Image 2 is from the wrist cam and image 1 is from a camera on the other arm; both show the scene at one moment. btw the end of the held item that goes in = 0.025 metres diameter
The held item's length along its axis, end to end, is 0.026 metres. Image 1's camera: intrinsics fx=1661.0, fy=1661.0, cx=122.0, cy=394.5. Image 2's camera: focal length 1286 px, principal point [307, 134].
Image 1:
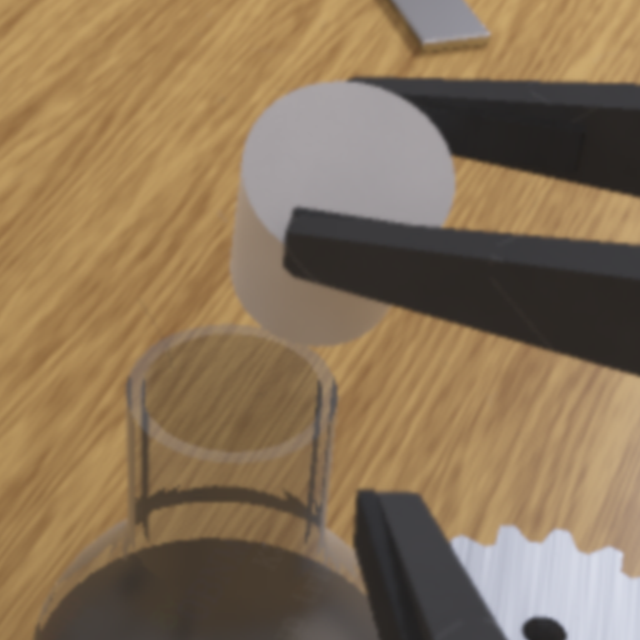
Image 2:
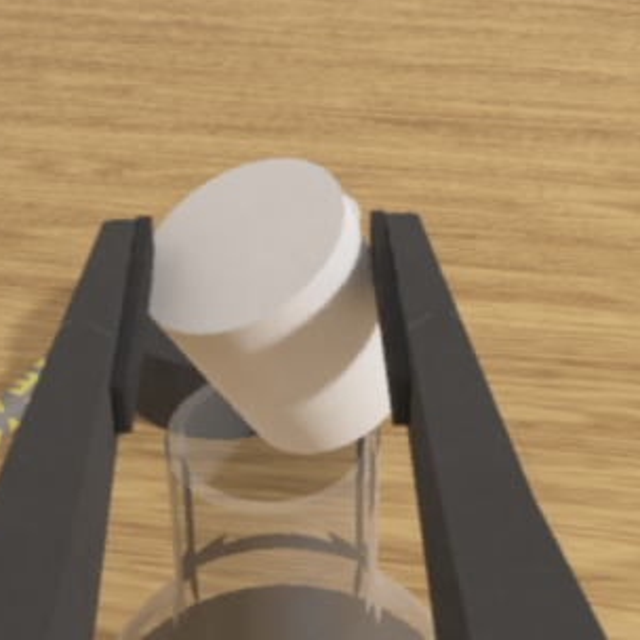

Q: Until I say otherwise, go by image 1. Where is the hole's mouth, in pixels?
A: [231, 390]
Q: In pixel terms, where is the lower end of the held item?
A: [313, 270]
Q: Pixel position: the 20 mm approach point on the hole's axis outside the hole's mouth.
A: [236, 278]
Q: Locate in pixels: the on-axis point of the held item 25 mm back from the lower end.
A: [346, 178]
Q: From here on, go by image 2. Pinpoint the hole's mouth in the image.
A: [272, 435]
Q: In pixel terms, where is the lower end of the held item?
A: [328, 374]
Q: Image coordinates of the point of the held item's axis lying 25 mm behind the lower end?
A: [244, 249]
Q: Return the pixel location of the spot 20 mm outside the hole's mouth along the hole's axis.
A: [269, 319]
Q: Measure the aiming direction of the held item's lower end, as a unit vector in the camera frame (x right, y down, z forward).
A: [0.40, 0.70, 0.60]
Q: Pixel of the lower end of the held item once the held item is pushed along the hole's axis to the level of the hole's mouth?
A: [328, 480]
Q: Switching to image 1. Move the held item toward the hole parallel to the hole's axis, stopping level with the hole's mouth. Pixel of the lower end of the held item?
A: [305, 369]
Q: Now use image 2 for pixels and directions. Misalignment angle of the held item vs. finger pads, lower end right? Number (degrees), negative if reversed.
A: 23
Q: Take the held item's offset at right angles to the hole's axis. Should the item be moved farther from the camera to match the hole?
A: Yes
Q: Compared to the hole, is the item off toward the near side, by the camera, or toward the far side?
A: Toward the near side, 9.1 mm.
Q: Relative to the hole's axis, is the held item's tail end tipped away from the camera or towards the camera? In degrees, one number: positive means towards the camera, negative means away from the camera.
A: 12
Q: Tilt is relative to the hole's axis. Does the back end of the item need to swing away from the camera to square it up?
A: Yes
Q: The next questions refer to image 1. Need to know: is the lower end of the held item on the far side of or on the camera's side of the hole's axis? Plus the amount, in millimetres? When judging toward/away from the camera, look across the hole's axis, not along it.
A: Far side, 5.7 mm
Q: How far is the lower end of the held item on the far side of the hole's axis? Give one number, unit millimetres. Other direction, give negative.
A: 5.7
